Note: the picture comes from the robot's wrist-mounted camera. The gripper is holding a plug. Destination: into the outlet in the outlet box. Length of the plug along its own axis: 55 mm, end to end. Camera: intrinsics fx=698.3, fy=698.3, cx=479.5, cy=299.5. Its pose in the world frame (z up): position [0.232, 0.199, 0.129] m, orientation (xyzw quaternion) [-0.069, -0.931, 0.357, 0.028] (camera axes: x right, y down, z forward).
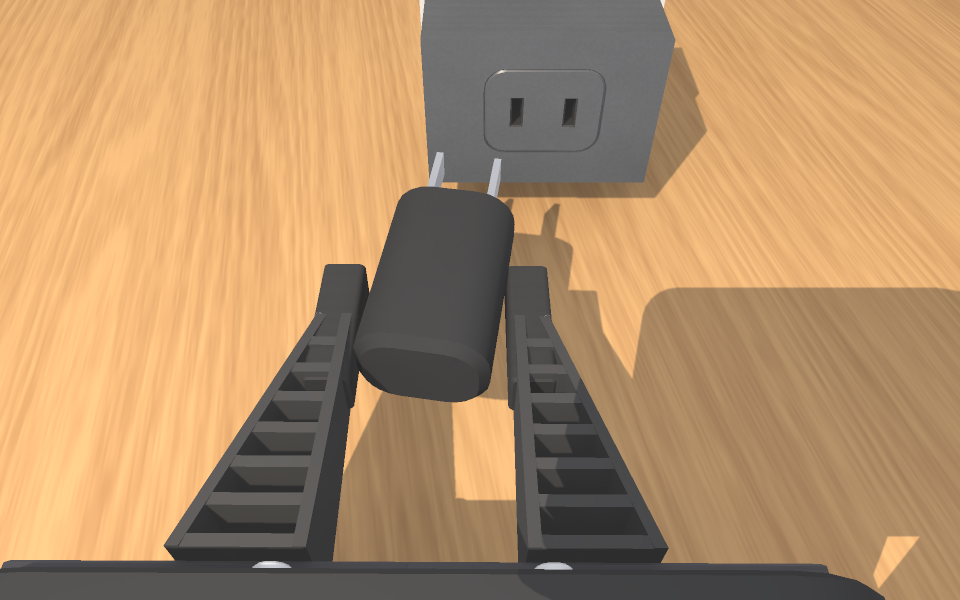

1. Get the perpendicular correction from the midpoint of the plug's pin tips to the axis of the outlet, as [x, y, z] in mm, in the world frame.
[-17.3, 2.6, 1.2]
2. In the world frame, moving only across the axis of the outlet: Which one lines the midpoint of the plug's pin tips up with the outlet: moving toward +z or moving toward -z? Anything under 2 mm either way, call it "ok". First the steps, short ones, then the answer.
Move to the right ≈ 17.6 mm, along [-0.99, 0.15, 0.07]
Move further from the camera ≈ 0.1 mm, along [-0.07, 0.01, -1.00]
z: 17.6 × 0.07 + 0.1 × -1.0 = 1.1 mm
Final answer: ok
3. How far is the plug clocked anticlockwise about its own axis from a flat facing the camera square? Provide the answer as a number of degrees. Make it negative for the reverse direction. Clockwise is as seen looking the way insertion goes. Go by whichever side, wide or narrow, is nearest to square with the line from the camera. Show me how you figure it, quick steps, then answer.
Across its tip, its midline runs from (437,161) to (501,168)
Square to the camera, that would run from (438,157) to (500,172)
So it's rolled about 10° anticlockwise
Final answer: 10
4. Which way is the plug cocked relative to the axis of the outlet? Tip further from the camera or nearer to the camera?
nearer
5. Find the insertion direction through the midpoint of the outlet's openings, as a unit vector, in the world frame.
[-0.15, -0.99, 0.00]
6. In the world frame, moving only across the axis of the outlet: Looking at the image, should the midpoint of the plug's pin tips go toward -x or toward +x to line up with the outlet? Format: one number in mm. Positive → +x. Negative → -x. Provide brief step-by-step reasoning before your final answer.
Move to the right ≈ 17.6 mm, along [-0.99, 0.15, 0.07]
Move further from the camera ≈ 0.1 mm, along [-0.07, 0.01, -1.00]
x: 17.6 × -0.99 + 0.1 × -0.07 = -17.4 mm
Final answer: -17.4
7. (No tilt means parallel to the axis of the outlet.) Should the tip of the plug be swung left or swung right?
It should be swung left.
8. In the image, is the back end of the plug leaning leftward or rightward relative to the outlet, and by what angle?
Leftward, 9°
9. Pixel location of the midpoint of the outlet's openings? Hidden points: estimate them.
(543,112)
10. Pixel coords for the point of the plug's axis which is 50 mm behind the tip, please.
(425,353)
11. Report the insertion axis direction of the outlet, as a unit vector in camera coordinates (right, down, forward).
[0.00, -0.74, 0.67]
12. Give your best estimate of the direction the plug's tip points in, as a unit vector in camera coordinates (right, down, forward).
[0.15, -0.79, 0.60]
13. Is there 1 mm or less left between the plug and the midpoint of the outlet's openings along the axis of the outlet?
no
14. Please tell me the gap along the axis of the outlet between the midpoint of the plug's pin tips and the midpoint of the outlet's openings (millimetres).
18.8 mm
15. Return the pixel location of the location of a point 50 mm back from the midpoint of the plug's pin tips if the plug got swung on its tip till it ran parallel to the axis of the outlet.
(466,342)
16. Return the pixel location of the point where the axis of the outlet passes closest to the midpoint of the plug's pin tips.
(548,161)
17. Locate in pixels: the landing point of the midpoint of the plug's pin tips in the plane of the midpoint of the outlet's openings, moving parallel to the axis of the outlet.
(469,117)
